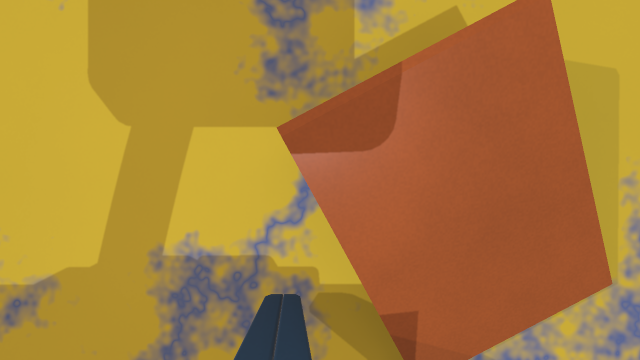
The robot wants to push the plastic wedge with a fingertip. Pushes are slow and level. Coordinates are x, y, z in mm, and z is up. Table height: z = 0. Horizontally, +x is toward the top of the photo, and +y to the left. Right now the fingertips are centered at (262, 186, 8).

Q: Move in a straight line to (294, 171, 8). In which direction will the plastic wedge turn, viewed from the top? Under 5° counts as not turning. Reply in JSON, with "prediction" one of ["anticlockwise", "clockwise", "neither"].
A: {"prediction": "clockwise"}

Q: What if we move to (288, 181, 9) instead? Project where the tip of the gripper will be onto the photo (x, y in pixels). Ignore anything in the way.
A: (302, 201)

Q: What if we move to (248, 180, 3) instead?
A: (307, 348)
